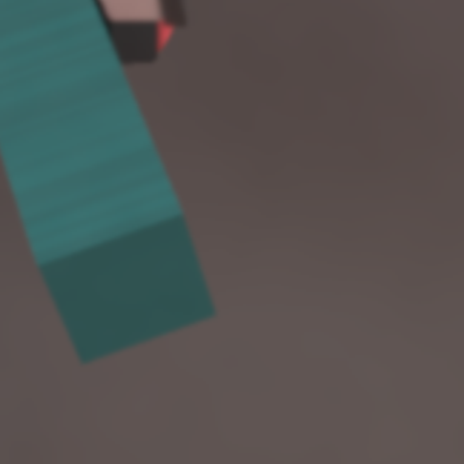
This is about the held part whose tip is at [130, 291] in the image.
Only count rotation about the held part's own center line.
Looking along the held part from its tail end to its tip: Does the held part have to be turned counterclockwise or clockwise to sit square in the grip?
Counterclockwise

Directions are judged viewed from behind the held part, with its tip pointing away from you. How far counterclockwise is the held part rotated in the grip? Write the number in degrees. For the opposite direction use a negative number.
-18
